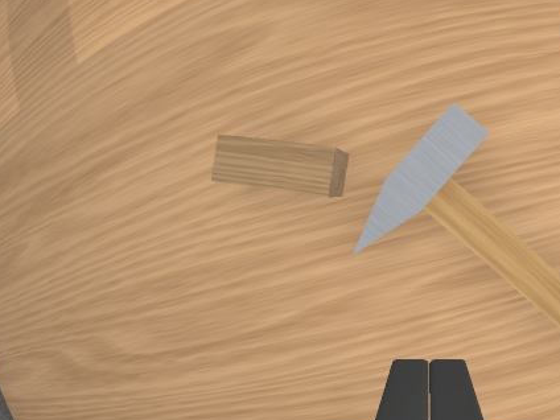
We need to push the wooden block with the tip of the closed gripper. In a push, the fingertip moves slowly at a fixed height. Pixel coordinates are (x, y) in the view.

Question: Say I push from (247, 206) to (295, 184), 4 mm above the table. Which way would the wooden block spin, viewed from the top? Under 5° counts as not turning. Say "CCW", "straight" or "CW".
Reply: CCW
